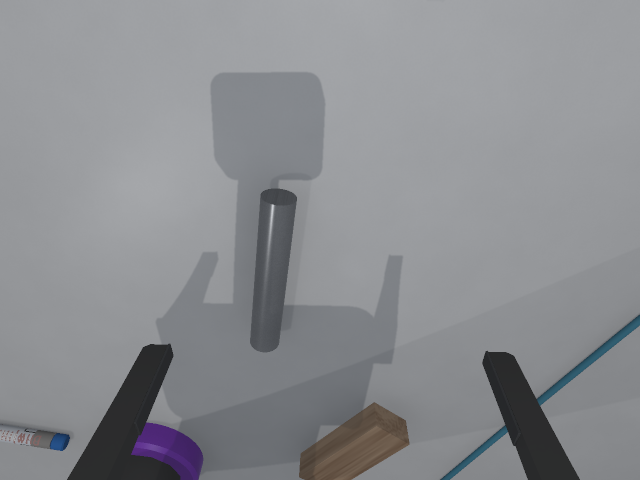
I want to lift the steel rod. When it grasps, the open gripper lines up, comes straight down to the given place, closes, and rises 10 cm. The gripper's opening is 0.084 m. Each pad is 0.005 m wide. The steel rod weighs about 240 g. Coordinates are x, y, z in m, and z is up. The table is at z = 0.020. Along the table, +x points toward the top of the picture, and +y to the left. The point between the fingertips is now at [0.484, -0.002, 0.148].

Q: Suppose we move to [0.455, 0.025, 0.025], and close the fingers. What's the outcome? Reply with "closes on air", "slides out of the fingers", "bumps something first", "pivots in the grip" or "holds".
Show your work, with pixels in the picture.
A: Open fingertips: [203, 218] and [355, 221]
Their height above the table: 0.005 m
Way in: clear.
The fingers overlap it by 0.014 m from their tips.
Width at the pads: 0.019 m
Once gripped, the pads press on it about 10° from head-on.
Weight: about 240 g
Center of mass: [270, 277], 0.037 m horizontally from the middle of where it's gripped
The pads can hold that.
Answer: holds

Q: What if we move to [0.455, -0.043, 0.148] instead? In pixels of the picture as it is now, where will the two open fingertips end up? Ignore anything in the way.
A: [321, 418] and [599, 426]

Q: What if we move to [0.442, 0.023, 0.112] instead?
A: [156, 352] and [369, 357]

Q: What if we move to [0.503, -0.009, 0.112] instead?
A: [217, 221] and [483, 225]
